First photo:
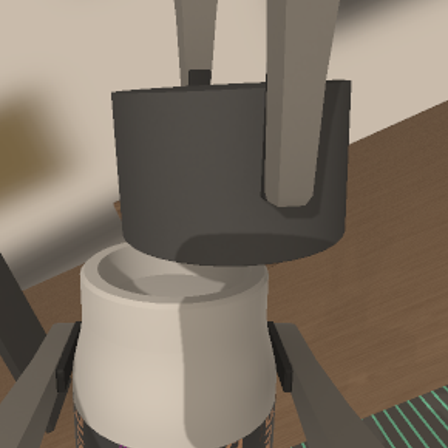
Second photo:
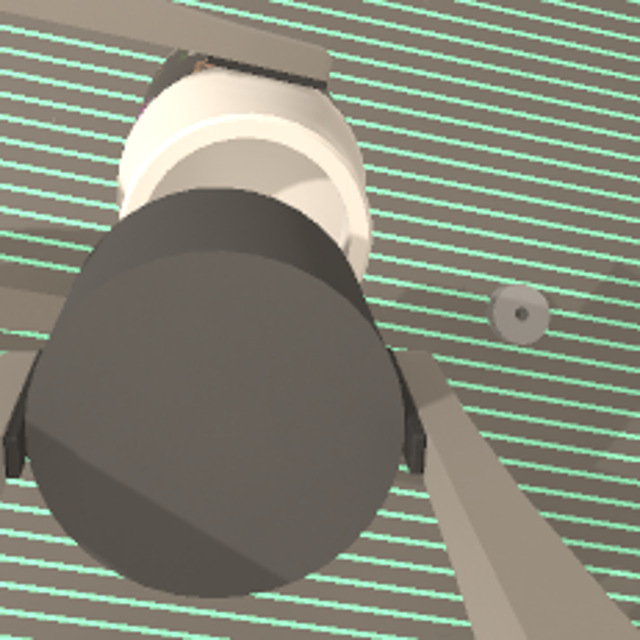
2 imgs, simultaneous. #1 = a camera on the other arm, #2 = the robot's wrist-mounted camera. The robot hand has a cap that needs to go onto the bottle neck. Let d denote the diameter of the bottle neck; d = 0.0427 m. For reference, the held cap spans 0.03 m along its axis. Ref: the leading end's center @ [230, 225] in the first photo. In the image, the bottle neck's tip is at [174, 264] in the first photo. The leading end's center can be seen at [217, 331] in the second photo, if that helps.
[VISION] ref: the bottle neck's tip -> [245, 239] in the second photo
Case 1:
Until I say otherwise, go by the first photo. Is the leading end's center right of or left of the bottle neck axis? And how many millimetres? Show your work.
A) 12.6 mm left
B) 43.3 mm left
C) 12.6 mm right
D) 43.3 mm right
Leading end at [230, 225], bottle neck at [174, 264]
Gap along the axis ≈ 9.9 mm
Pushed straight on, it lands at [229, 267]
Its miss has a component of 55.2 px right
Scale that way ≈ 4.39 px/mm
Offset = 55.2 / 4.39 = 12.6 mm
Answer: C
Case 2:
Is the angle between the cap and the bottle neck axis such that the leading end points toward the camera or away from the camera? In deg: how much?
away, 1°
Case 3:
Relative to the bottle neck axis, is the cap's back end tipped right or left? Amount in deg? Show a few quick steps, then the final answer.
Leading end at [230, 225]
20 mm back along its center line: [228, 135]
If it were straight, that would be at [233, 134]
The difference has a component of 4.8 px left
At about 4.78 px/mm, that's 4.8 / 4.78 = 1.0 mm
Its back end leans asin(1.0 / 20) = 3° that way, so its leading end points right
Answer: left, 3°
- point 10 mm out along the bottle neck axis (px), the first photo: [174, 222]
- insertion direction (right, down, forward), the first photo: [0.00, 0.97, 0.25]
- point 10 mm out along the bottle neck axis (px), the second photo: [247, 263]
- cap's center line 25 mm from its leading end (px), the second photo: [215, 412]
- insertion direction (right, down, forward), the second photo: [-0.02, -0.26, 0.97]
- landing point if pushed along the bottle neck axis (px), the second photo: [217, 304]
